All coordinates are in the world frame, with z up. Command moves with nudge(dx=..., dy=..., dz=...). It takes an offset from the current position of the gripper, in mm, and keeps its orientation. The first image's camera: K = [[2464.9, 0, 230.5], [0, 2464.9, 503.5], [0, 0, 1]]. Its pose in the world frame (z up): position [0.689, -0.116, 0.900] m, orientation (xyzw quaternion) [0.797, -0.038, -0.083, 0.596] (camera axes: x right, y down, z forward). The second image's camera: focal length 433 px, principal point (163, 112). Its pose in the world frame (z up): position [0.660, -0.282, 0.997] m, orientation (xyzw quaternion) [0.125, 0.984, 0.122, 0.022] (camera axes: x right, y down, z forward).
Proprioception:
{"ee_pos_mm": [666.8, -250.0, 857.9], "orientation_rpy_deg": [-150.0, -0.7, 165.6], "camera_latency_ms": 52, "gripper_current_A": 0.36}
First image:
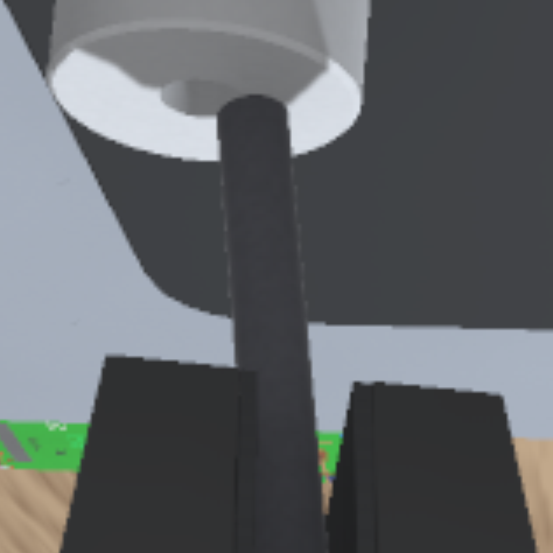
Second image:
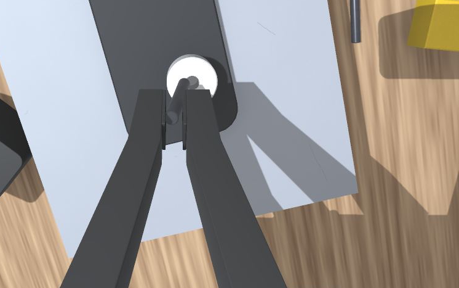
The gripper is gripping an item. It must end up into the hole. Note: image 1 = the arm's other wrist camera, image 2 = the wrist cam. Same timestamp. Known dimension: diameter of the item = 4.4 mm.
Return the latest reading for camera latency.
52 ms
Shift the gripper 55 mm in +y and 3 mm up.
nudge(dx=0.0, dy=55.0, dz=3.0)
